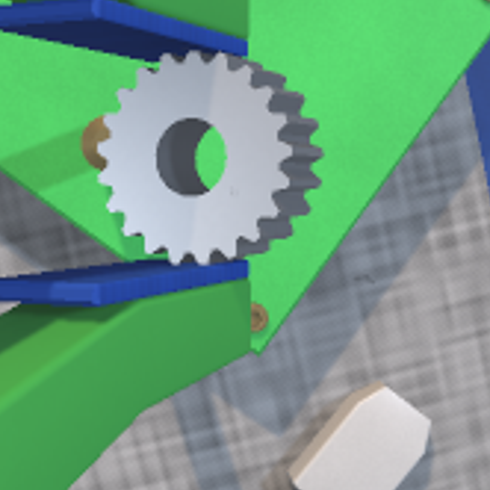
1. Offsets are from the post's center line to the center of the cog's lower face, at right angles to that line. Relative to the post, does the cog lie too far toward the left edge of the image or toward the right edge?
It lies too far toward the right edge.
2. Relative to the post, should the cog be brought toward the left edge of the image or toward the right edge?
It should be brought toward the left edge.
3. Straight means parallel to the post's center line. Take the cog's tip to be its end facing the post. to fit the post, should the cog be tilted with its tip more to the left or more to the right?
left
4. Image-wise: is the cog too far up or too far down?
Too far down
